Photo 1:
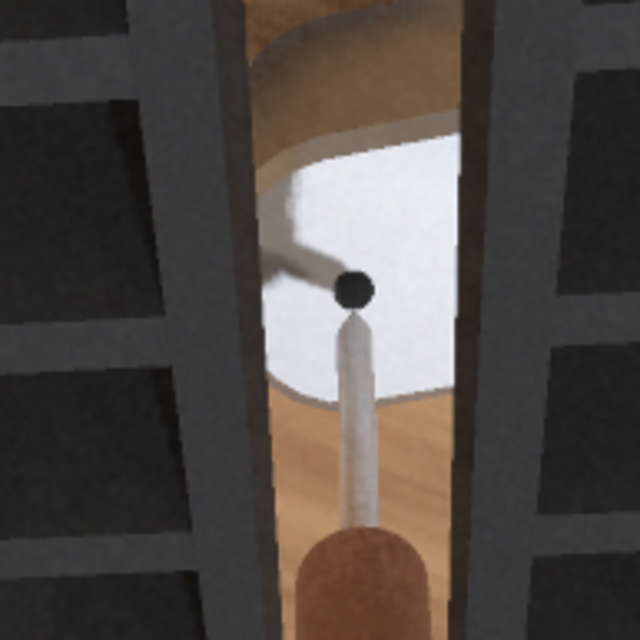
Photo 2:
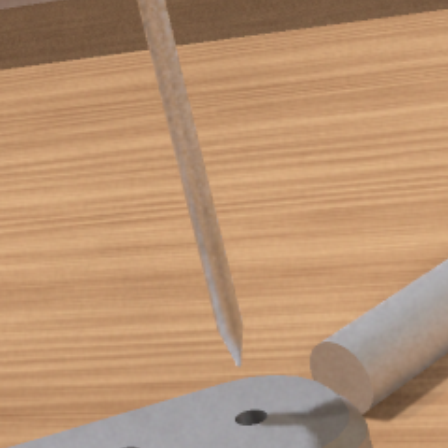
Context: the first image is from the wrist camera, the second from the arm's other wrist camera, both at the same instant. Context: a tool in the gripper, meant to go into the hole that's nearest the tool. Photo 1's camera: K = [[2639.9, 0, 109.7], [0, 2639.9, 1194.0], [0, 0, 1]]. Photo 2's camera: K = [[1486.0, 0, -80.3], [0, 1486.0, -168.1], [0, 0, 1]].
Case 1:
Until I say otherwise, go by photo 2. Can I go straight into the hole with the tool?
Yes. It's lined up and straight, so push it straight in.
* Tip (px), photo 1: (353, 313)
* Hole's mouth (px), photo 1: (353, 290)
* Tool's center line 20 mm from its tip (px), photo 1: (357, 444)
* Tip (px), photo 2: (239, 365)
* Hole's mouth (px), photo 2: (251, 417)
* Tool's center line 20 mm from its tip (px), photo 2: (188, 154)
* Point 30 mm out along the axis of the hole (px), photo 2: (177, 102)
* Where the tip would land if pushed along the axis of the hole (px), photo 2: (252, 419)
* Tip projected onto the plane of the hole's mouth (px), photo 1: (353, 284)
